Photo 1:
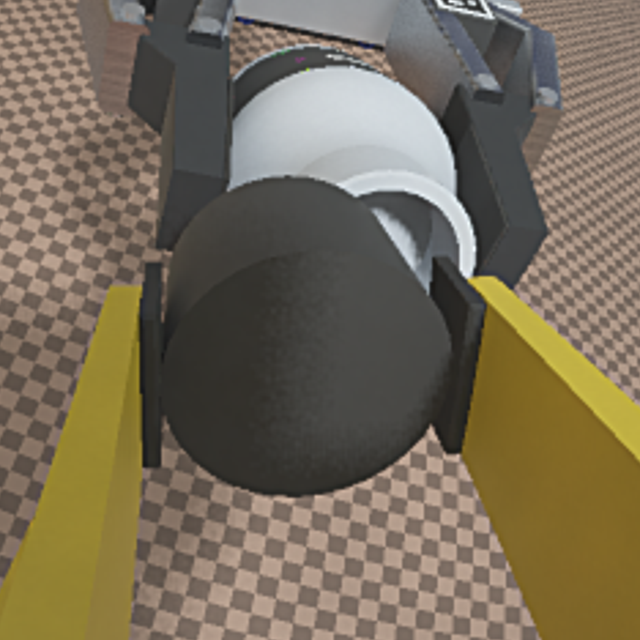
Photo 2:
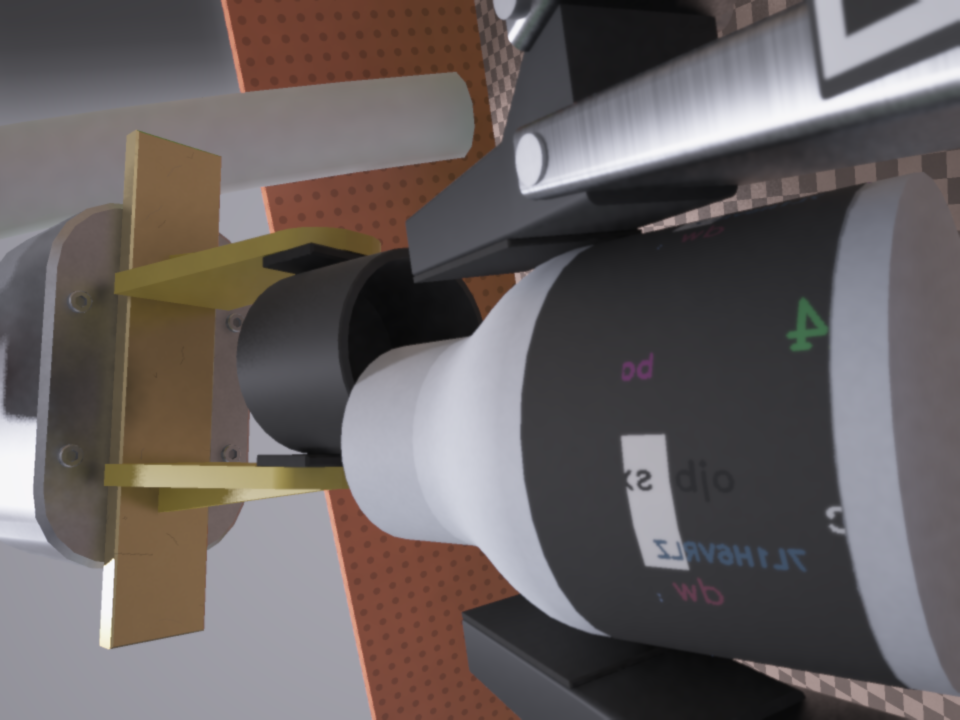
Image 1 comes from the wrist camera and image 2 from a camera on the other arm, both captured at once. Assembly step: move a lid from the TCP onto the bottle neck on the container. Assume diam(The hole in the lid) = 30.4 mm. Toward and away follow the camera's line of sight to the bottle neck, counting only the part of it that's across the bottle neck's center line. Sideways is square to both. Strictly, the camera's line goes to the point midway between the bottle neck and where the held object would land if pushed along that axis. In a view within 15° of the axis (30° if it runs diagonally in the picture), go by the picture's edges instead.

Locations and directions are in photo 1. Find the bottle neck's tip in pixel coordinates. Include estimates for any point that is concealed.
(381, 268)

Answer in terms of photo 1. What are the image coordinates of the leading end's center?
(282, 285)

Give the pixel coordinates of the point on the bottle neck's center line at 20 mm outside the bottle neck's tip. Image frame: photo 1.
(419, 331)

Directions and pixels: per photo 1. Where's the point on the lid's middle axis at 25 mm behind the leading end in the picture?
(306, 373)

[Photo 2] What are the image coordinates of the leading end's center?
(422, 350)

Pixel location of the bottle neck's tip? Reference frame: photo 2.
(414, 441)

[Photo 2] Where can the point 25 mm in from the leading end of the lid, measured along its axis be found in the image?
(326, 362)

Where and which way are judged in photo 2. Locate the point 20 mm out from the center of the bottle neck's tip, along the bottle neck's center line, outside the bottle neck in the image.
(335, 443)

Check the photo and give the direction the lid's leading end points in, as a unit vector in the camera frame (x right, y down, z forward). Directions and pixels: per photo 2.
[0.75, -0.08, -0.66]

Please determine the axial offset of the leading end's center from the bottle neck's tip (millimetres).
0.3 mm

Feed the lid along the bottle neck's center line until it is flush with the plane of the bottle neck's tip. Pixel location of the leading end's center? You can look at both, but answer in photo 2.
(423, 350)

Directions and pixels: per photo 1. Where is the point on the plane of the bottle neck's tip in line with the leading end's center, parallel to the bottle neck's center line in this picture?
(282, 284)

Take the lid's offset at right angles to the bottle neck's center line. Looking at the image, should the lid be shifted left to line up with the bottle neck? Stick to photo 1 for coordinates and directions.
No
